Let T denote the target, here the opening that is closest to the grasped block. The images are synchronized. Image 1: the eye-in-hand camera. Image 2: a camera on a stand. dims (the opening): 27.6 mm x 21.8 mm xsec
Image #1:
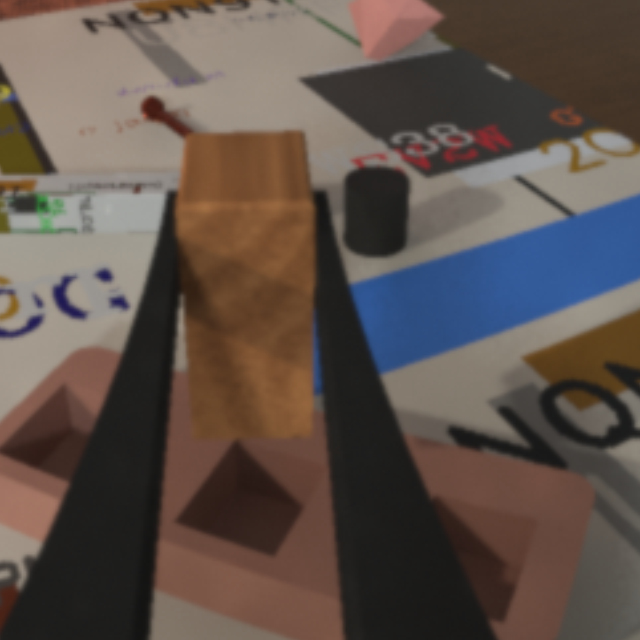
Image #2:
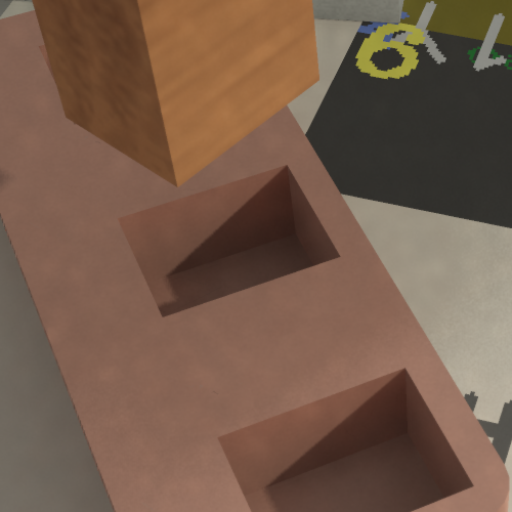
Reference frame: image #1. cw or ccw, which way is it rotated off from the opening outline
ccw

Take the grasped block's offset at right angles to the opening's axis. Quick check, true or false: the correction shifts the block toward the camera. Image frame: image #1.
True

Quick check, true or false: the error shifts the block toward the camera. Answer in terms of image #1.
False

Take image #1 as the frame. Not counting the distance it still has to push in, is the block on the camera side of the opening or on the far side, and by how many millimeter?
On the far side, 1.0 mm.
